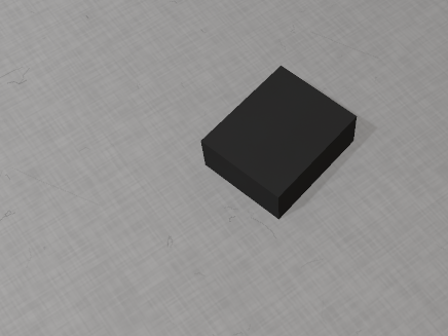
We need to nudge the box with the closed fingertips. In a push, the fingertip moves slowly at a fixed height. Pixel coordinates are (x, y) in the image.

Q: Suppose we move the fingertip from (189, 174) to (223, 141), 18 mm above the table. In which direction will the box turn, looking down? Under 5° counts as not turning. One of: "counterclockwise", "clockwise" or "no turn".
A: clockwise
